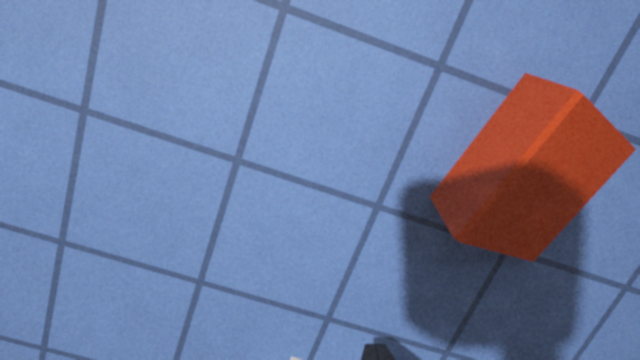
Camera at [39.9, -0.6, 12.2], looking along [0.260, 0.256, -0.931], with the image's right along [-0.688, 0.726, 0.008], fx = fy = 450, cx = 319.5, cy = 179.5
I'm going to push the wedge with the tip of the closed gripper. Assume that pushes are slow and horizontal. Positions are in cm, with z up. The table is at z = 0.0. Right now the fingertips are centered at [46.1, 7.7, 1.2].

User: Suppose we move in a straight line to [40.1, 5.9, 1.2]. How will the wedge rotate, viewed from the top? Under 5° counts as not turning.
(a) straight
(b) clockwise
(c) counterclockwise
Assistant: b
